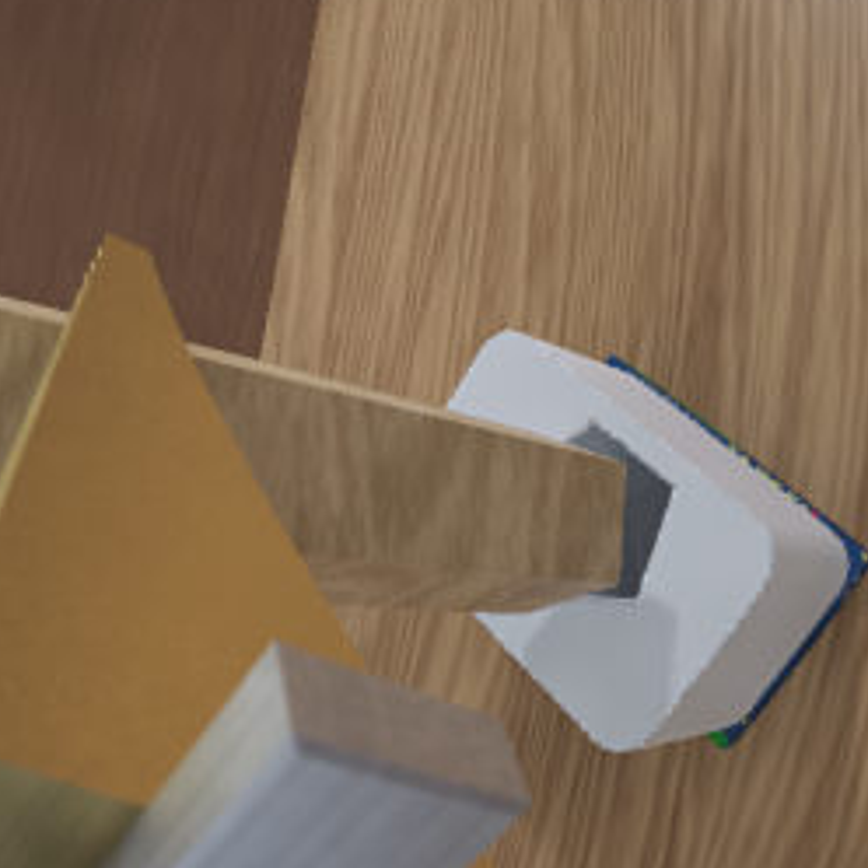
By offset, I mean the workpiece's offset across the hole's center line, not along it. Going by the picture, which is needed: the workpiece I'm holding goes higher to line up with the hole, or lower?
higher
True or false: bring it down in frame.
False
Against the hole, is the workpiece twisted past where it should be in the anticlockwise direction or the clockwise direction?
anticlockwise
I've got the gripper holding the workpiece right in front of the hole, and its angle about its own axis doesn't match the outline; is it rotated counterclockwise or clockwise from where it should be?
It's rotated 18° counterclockwise from where it should be.
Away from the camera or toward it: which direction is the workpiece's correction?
Away from the camera.
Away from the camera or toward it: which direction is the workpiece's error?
Toward the camera.
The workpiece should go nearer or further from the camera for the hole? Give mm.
Further, 5.9 mm.
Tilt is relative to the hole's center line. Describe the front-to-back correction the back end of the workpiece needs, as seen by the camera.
Leaning toward the camera
